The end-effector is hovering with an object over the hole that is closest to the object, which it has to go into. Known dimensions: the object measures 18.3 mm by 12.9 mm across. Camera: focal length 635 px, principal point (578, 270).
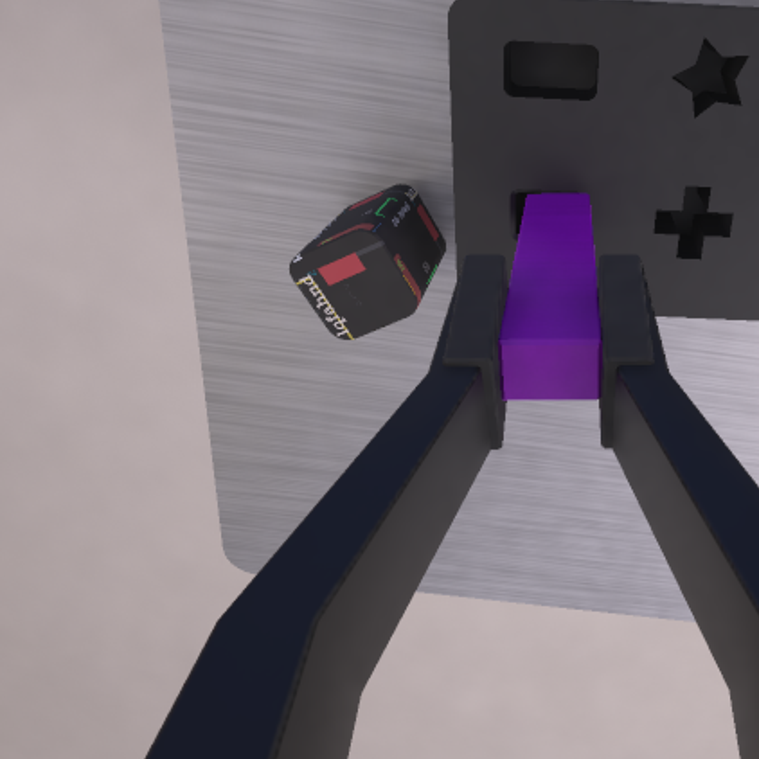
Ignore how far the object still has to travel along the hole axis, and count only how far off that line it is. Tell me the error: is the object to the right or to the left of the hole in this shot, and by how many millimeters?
To the right, 3.4 millimeters

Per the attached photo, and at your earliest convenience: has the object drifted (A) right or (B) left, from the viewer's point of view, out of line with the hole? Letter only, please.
A

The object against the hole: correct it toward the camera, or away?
away

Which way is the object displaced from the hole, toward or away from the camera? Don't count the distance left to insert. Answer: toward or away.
toward

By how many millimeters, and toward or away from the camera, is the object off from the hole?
1.5 mm toward the camera.

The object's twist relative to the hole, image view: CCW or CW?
CCW
